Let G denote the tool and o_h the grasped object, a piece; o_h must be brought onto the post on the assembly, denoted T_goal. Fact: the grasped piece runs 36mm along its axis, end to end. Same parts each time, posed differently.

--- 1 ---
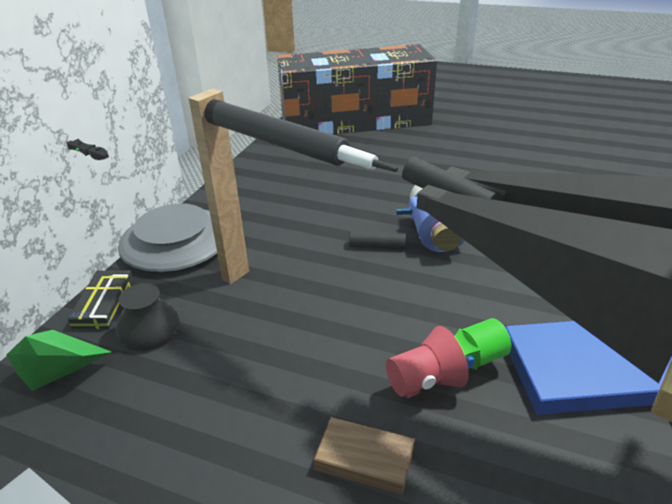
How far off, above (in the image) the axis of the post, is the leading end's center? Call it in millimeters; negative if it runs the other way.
2
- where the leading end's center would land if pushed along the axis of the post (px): [402, 165]

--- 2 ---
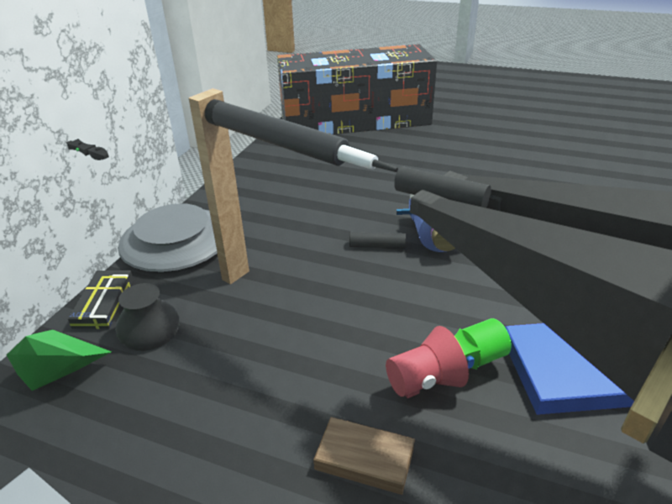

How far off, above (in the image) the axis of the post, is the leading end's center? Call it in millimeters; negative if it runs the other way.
-3
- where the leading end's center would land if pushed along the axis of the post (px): [396, 177]

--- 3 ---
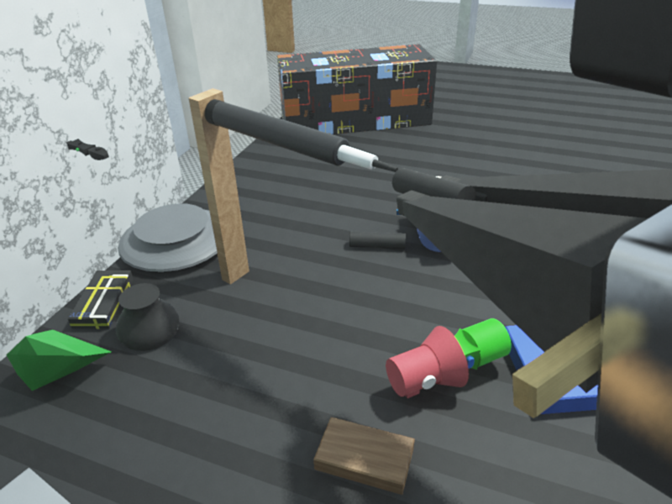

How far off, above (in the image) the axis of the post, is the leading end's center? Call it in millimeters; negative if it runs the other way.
-3
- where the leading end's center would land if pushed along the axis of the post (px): [397, 178]

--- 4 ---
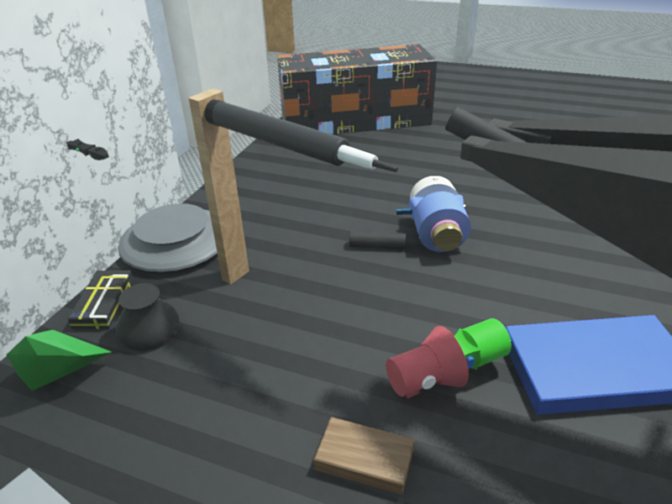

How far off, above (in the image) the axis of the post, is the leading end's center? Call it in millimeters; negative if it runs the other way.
25
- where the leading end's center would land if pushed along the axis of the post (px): [428, 112]

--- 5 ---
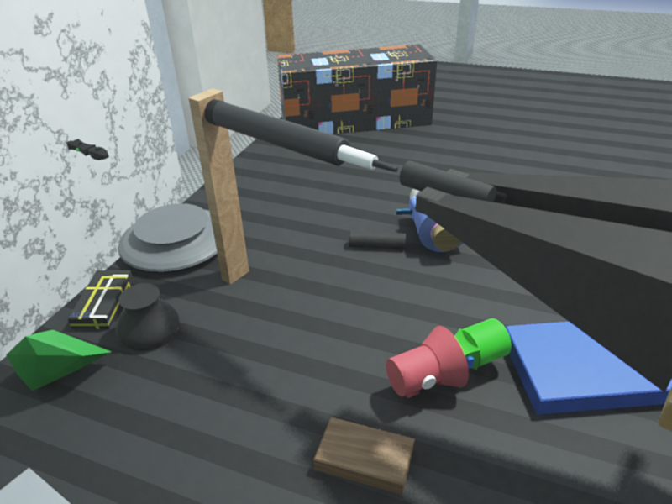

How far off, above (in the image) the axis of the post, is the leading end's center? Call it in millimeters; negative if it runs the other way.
0
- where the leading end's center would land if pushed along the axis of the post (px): [396, 170]

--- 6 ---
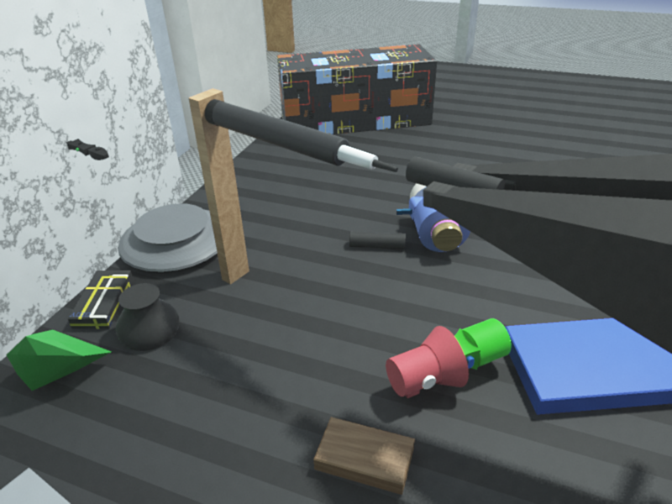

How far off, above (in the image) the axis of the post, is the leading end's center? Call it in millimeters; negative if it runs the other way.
2
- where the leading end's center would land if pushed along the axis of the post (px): [397, 164]

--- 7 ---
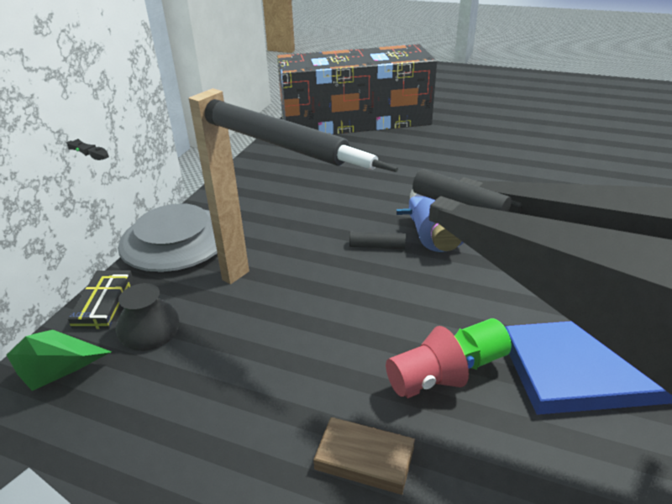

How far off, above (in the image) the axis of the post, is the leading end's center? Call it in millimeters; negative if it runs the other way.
-1
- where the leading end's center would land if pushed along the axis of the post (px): [396, 173]

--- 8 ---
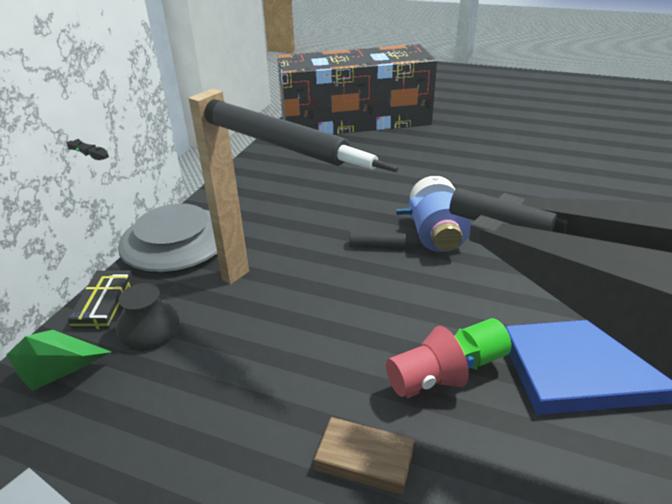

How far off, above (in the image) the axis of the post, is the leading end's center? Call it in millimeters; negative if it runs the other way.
-4
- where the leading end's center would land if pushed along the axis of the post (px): [392, 180]
